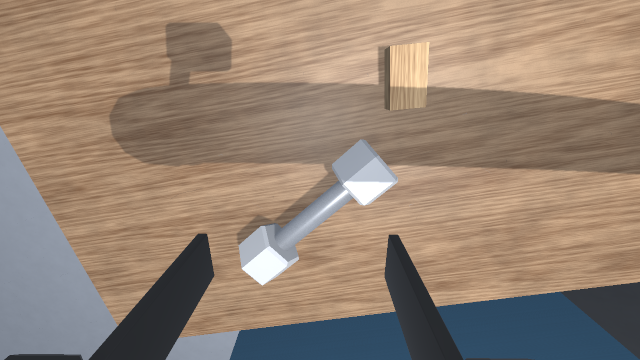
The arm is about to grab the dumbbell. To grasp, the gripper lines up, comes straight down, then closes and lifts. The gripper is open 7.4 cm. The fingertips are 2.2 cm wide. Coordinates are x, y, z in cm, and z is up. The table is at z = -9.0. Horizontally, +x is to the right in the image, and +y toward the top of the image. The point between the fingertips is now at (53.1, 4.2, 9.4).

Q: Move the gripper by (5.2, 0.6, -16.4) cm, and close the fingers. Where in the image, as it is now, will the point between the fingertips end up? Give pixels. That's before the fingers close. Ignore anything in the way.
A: (363, 151)

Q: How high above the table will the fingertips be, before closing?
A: 2.0 cm

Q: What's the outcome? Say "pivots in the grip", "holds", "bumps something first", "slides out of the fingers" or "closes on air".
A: slides out of the fingers
